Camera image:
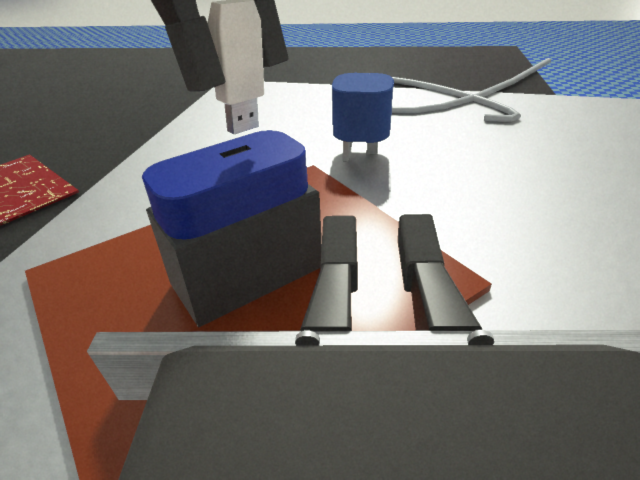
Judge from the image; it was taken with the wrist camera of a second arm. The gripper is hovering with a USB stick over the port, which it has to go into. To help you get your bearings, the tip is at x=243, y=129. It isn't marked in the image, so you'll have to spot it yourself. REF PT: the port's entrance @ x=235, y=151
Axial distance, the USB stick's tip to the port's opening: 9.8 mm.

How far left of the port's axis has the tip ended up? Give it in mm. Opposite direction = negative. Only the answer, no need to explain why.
-4.3
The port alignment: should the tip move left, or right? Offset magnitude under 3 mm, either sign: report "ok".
left
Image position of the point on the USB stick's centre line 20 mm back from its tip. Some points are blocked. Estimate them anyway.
x=238, y=75
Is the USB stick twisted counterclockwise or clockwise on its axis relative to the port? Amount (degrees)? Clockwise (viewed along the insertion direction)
10° counterclockwise
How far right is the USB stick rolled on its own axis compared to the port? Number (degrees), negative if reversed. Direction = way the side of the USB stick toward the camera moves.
10
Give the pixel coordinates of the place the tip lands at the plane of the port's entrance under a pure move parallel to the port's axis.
x=246, y=152
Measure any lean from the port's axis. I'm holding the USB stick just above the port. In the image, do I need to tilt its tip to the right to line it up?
Yes
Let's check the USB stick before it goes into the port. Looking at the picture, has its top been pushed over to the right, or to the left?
Right
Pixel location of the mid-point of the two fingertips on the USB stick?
x=240, y=75
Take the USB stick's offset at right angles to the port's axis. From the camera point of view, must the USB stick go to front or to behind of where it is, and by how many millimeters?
To behind, 2.4 mm
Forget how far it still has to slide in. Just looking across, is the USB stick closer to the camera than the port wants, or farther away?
closer
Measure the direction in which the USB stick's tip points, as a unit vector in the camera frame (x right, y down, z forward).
[-0.02, 0.81, 0.58]
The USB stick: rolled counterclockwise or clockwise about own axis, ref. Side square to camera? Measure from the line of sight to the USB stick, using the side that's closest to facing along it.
counterclockwise
